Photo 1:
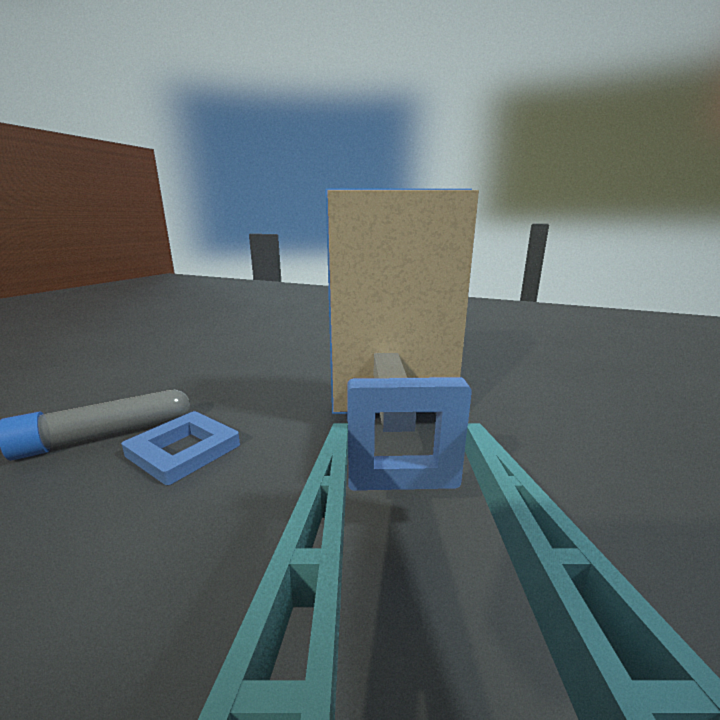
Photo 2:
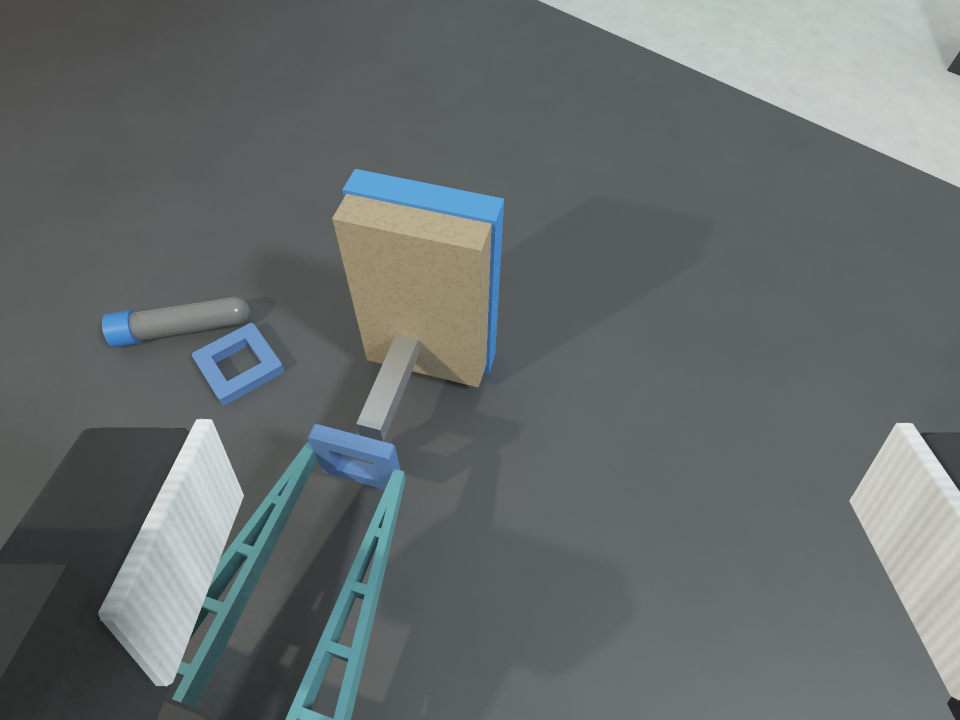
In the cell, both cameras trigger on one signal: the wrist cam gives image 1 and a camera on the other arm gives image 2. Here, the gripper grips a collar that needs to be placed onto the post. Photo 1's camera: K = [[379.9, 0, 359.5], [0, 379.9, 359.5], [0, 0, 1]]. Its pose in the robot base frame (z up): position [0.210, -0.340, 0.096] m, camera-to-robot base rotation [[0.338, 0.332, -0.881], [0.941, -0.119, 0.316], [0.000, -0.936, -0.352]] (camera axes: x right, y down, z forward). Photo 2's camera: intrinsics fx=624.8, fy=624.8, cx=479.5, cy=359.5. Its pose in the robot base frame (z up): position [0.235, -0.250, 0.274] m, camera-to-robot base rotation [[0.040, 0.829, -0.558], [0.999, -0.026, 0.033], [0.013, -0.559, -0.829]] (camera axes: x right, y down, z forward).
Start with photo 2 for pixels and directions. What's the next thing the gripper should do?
It's lined up and straight, so guide it straight on.

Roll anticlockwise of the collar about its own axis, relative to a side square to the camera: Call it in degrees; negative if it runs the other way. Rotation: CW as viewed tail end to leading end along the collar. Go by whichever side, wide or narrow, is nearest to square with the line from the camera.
18
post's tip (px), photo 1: (399, 417)
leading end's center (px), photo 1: (404, 429)
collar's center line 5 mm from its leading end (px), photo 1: (406, 438)
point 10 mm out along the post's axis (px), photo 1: (403, 433)
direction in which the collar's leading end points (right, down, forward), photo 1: [-0.03, -0.35, 0.94]
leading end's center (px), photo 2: (360, 452)
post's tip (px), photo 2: (370, 432)
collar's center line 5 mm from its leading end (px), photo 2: (355, 462)
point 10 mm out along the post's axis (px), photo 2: (361, 453)
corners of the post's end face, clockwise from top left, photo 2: (356, 423), (380, 430), (383, 441), (360, 435)
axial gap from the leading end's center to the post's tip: 10 mm
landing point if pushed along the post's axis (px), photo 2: (369, 430)
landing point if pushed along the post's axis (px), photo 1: (399, 412)

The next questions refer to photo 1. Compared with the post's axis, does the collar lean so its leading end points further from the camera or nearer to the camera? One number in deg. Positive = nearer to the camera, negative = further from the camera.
0
